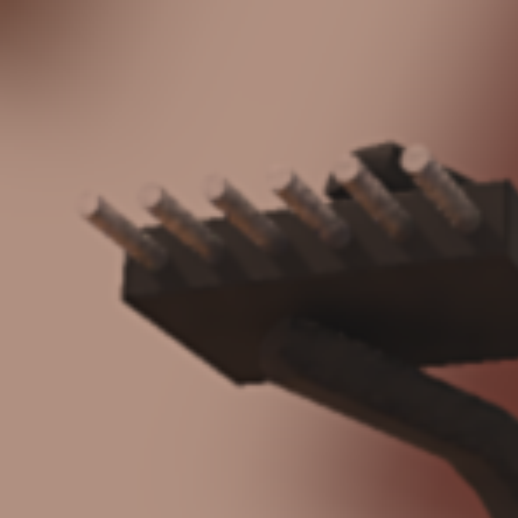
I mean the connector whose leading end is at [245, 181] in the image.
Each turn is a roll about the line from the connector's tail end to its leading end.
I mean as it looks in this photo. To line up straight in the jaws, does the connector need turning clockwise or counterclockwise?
clockwise
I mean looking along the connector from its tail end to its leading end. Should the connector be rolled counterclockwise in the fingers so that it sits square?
yes
